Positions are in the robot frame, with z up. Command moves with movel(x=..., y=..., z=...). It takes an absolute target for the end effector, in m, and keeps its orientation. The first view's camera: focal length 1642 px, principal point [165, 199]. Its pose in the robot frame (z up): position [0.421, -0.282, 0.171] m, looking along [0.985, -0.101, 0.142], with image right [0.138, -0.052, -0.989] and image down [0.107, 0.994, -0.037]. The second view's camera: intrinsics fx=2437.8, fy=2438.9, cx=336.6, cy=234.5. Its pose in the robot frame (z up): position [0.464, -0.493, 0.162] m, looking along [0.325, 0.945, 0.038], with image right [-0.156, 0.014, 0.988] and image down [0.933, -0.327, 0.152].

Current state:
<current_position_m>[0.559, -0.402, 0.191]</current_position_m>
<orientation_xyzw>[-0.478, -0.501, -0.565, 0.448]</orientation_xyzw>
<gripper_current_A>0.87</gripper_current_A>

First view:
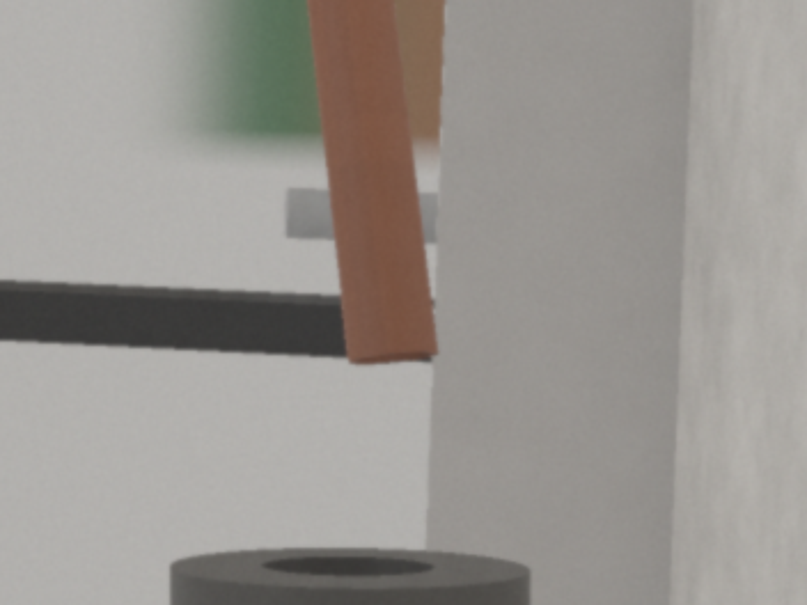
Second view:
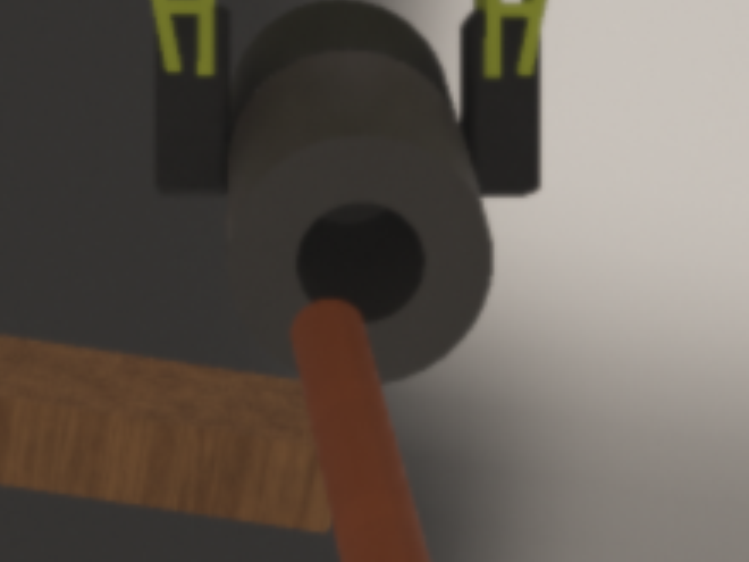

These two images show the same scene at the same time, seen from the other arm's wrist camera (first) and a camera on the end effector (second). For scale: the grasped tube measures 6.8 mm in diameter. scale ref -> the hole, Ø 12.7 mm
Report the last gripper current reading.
0.87 A
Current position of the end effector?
[0.559, -0.402, 0.191]
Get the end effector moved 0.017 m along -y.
movel(x=0.559, y=-0.419, z=0.191)
